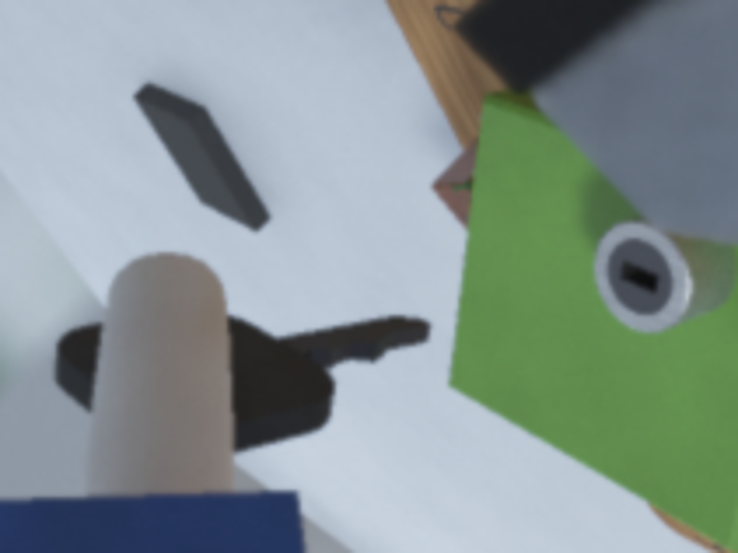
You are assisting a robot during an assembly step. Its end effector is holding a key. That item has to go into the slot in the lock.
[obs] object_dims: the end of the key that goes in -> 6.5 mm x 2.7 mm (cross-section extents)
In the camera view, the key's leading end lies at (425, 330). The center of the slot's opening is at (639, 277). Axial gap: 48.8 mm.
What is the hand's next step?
Swing the key's tail end 4.9° toward the bottom of the picture and 3.5° away from the viewer, pivoting on its tip. Move the key 3 mm toward the bottom of the picture and 2 mm away from the viewer. Then guide it straight in.

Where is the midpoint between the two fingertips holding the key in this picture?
(168, 372)

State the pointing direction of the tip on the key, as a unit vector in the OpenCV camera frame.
[0.75, -0.06, 0.66]

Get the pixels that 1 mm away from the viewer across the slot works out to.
5.0

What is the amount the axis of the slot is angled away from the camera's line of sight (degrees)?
38.8°

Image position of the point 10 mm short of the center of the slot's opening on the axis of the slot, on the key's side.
(600, 290)

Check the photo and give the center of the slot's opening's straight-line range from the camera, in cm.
21.4 cm

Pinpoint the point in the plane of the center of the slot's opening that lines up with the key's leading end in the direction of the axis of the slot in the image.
(643, 256)

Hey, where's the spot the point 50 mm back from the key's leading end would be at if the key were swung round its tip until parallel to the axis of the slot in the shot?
(103, 439)
